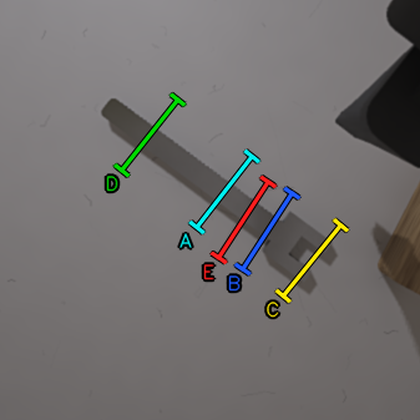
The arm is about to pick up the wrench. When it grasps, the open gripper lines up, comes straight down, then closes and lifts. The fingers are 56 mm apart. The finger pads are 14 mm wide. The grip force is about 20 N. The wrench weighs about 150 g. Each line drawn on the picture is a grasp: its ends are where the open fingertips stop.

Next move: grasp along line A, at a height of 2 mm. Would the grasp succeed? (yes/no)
yes
